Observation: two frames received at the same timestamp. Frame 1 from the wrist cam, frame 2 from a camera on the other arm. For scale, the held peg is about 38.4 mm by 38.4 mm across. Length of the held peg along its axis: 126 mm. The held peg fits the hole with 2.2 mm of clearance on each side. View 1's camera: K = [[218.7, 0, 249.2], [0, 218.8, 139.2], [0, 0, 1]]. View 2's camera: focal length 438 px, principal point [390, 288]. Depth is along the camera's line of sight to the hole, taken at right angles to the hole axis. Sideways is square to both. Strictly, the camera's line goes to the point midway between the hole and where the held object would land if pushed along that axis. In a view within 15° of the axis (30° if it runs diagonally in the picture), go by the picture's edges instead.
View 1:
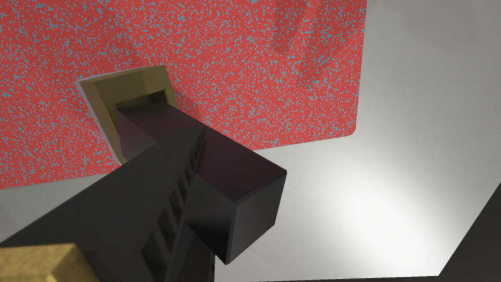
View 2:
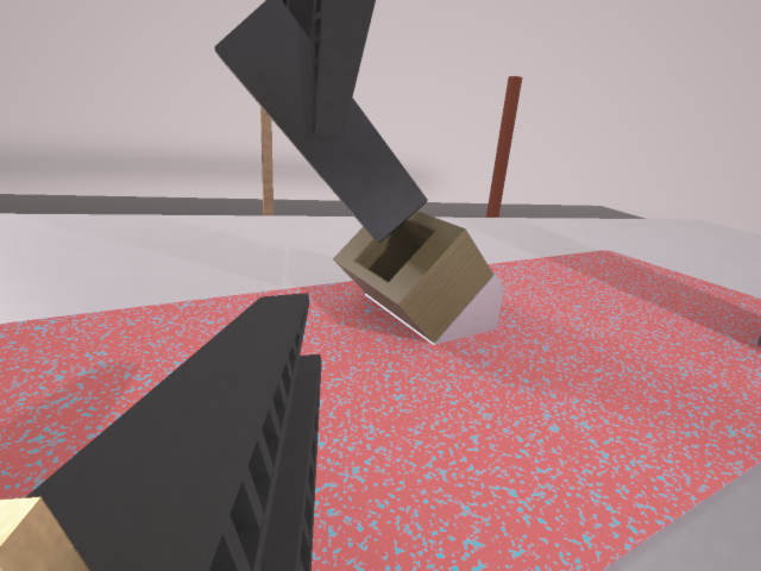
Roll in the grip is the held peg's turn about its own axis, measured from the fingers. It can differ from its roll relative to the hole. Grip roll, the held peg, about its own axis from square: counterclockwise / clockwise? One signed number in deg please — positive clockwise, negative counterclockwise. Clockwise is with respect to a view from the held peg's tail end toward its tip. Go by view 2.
9
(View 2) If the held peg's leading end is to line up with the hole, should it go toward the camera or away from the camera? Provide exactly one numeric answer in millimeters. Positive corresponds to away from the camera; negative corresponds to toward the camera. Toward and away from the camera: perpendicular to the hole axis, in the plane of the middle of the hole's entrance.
-3.5
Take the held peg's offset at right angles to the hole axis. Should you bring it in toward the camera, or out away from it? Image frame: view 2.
In toward the camera
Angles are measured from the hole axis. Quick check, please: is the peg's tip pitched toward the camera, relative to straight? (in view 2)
Yes
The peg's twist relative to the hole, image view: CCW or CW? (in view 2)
CW
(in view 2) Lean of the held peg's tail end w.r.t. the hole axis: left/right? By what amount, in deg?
Left, 1°
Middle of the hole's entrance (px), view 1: [151, 119]
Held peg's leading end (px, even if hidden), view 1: [143, 127]
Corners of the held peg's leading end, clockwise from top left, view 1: [116, 109], [163, 103], [165, 141], [122, 152]
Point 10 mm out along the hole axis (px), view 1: [156, 120]
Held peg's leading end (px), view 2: [395, 216]
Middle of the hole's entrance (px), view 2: [392, 245]
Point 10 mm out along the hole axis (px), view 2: [384, 235]
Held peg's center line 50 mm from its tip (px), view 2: [343, 151]
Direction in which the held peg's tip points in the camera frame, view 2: [0.60, 0.67, 0.43]
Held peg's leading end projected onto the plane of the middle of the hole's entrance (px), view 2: [406, 231]
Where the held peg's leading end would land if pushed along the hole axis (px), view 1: [137, 125]
